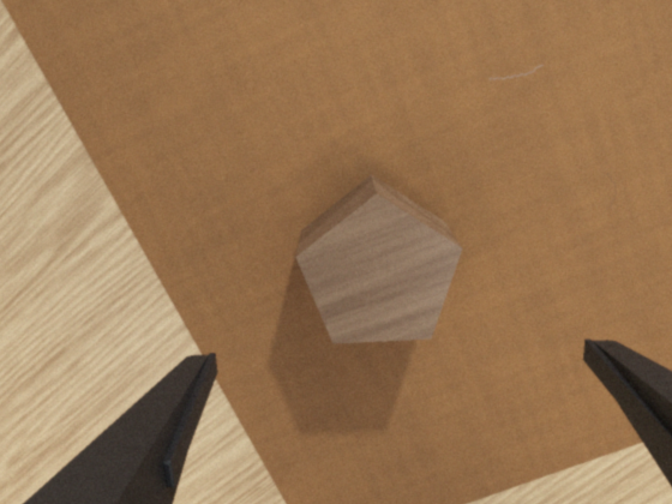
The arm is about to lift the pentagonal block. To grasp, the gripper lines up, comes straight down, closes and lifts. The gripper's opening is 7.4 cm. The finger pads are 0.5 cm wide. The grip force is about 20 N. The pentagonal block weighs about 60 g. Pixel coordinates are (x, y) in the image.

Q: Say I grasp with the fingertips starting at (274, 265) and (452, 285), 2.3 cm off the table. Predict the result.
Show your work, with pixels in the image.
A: Way in: clear.
The fingers overlap it by 1.4 cm from their tips.
Width at the pads: 5.6 cm
Once gripped, the pads press on it about 20° from head-on.
Weight: about 60 g
Center of mass: (376, 262), 0.5 cm horizontally from the middle of where it's gripped
The pads can hold that.
Answer: It's held firmly, and lifts cleanly.
